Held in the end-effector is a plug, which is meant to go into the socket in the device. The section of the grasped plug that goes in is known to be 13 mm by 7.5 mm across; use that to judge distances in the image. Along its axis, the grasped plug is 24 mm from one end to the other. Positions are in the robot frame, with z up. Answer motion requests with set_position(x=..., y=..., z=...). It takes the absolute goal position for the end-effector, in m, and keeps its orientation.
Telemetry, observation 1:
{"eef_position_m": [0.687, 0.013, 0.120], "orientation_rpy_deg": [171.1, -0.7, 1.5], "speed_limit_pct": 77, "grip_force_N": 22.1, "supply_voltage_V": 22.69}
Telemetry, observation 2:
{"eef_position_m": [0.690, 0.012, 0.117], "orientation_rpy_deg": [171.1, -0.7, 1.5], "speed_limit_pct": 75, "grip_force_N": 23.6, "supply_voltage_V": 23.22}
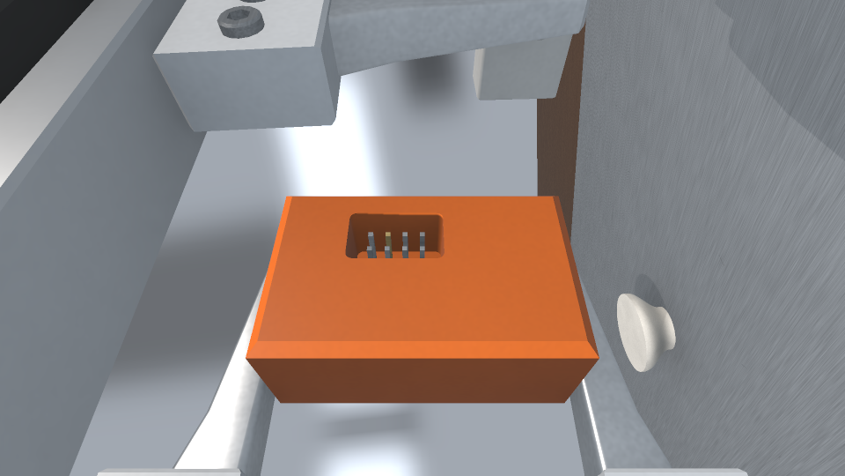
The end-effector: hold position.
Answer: set_position(x=0.690, y=0.012, z=0.117)
